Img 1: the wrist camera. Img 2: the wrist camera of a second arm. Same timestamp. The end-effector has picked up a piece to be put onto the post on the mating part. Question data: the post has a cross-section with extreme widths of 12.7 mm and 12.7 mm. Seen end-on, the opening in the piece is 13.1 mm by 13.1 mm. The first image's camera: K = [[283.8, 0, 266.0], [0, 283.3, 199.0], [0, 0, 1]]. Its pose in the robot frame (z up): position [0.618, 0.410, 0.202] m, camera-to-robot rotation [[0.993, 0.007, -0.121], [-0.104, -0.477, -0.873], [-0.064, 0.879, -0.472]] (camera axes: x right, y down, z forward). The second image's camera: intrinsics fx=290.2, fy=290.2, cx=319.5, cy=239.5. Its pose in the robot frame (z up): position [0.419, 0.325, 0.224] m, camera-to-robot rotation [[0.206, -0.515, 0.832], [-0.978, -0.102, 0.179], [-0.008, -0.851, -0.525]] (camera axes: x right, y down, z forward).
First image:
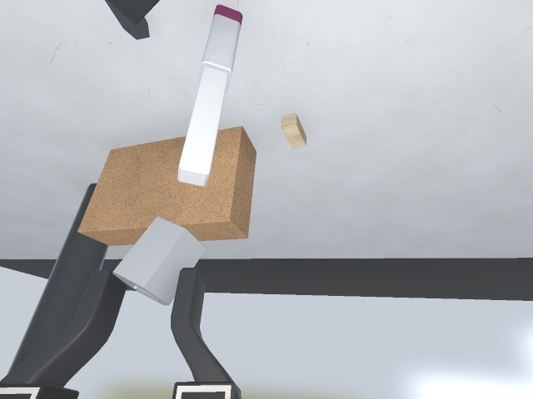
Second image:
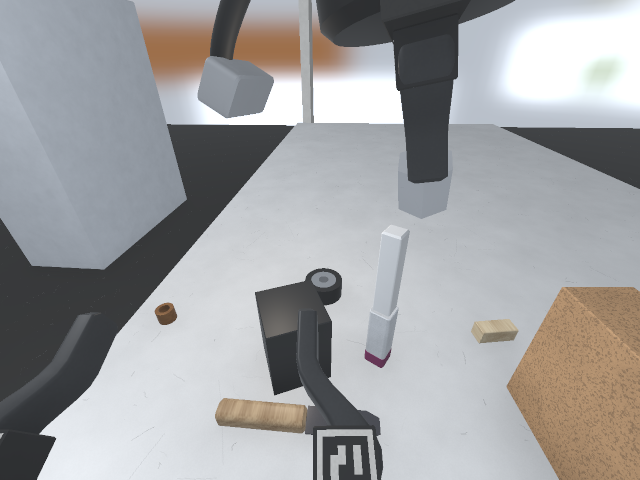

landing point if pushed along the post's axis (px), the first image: (189, 190)
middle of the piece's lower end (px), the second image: (422, 200)
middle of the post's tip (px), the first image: (192, 178)
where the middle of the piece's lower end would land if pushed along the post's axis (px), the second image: (415, 236)
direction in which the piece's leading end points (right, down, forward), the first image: [0.42, -0.75, 0.51]
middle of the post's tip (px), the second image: (396, 230)
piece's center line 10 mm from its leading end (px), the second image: (423, 186)
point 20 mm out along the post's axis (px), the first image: (183, 221)
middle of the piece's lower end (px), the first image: (179, 235)
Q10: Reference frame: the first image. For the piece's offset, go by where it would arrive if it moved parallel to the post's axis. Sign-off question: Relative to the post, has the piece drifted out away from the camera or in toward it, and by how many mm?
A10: Out away from the camera, 11.6 mm
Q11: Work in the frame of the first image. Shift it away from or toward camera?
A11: Toward
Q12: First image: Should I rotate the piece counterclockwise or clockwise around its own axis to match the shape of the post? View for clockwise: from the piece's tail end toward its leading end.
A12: clockwise
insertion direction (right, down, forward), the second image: [0.01, 0.85, 0.52]
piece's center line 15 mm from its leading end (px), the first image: (157, 266)
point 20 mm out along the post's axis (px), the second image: (400, 198)
